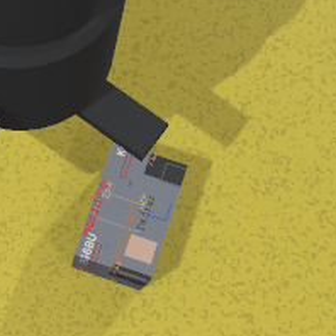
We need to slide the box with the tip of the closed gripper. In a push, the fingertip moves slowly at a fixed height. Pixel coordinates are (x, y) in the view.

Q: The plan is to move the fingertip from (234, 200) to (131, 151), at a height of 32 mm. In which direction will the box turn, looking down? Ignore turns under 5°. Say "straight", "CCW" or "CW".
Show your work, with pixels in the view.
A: In the view, it goes mostly left.
The center of mass is at (127, 218). Projected to the push's height, it's at (129, 214).
The push's line passes above the center of mass.
Pushing left, above the center of mass, turns it counterclockwise.
Answer: CCW
